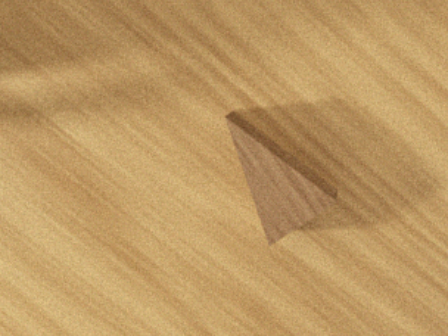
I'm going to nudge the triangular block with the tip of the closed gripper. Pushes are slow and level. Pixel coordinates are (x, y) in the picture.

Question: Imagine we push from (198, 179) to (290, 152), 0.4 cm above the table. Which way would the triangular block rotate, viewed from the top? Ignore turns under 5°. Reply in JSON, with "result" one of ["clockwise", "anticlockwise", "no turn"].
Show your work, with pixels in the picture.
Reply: In the picture, it goes mostly right.
The center of mass is at (279, 183).
The push's line passes above the center of mass.
Pushing right, above the center of mass, turns it clockwise.
Answer: {"result": "clockwise"}
